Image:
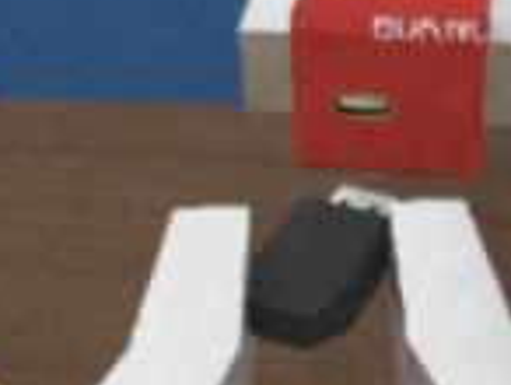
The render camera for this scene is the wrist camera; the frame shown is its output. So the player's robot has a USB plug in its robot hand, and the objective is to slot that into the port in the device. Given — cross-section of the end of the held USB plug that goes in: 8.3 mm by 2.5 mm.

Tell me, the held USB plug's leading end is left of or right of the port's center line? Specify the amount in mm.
4.3 mm right
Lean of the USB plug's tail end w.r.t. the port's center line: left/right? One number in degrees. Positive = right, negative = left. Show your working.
Tip at (368, 199)
20 mm back along its center line: (301, 293)
If it were straight, that would be at (342, 299)
The difference has a component of 41.2 px left
At about 9.14 px/mm, that's 41.2 / 9.14 = 4.5 mm
Its tail end leans asin(4.5 / 20) = 13° that way, so its tip points right
Answer: -13
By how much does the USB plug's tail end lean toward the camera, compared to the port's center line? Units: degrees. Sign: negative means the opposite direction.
-4
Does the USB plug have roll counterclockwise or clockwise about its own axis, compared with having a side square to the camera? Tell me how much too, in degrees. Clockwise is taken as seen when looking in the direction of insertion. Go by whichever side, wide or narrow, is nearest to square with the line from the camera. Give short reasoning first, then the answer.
Across its tip, its midline runs from (338, 193) to (399, 206)
Square to the camera, that would run from (341, 180) to (395, 218)
So it's rolled about 29° counterclockwise
Answer: 29° counterclockwise
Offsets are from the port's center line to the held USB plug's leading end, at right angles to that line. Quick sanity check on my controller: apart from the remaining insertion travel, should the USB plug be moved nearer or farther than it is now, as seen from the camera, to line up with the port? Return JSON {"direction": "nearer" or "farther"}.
{"direction": "farther"}
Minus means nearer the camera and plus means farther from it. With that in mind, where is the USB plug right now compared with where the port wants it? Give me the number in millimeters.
-4.8 mm
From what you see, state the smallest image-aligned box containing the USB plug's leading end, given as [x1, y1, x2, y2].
[338, 186, 399, 212]
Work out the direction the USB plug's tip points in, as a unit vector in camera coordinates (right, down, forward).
[0.39, -0.46, 0.80]
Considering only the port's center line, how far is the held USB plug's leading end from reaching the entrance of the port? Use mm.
30.8 mm
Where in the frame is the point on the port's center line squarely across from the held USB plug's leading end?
(327, 220)
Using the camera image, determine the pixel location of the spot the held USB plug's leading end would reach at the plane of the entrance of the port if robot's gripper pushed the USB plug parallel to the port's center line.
(397, 87)
